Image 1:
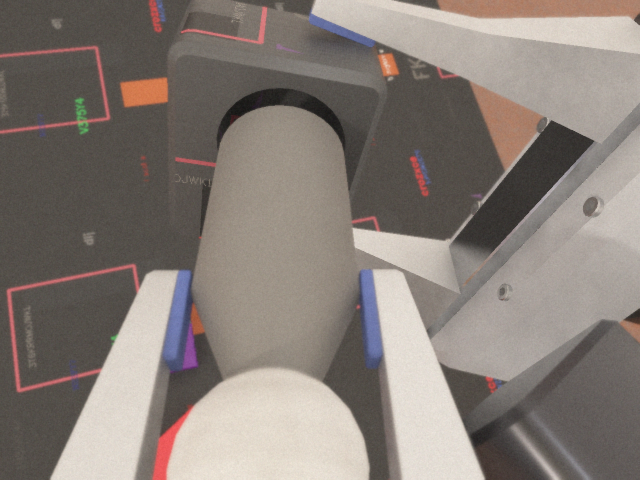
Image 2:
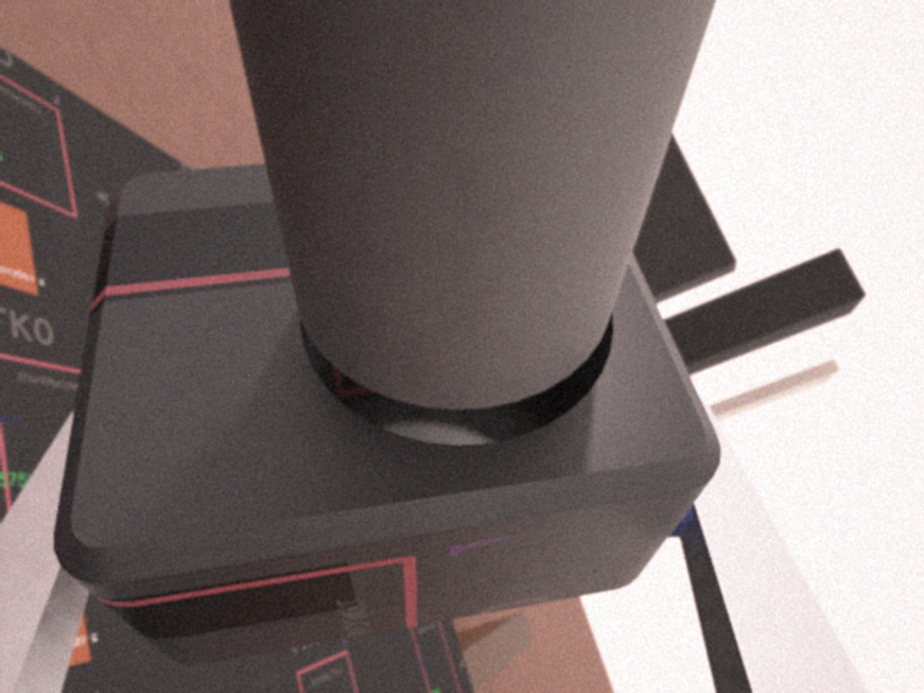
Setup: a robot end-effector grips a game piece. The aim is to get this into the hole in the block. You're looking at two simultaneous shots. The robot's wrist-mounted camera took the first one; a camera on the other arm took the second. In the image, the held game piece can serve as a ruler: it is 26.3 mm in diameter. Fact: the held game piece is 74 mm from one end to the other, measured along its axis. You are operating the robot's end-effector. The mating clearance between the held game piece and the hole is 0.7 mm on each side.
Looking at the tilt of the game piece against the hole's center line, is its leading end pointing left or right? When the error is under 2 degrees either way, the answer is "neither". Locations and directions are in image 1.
neither

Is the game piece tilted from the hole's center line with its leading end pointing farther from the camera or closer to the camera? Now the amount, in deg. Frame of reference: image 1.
0 degrees

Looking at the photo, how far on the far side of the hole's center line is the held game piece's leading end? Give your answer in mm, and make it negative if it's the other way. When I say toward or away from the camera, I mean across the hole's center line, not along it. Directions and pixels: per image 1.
1

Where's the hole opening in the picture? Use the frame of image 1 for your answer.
[281, 147]

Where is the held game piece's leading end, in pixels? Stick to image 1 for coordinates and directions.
[281, 160]

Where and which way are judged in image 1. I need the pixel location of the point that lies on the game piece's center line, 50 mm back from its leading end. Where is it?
[273, 376]

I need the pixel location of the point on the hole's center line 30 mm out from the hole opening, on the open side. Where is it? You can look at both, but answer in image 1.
[277, 247]

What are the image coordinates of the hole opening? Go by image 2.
[457, 307]

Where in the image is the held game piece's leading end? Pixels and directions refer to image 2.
[454, 279]

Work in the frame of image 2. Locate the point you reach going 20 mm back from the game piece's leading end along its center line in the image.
[466, 56]

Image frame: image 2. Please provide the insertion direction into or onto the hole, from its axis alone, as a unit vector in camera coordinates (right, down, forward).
[-0.04, 0.60, 0.80]

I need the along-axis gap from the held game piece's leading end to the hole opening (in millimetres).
4 mm

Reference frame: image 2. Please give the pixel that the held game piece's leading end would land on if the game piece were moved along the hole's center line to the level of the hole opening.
[452, 309]

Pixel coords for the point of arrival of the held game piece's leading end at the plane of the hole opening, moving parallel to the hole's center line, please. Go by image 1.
[282, 149]
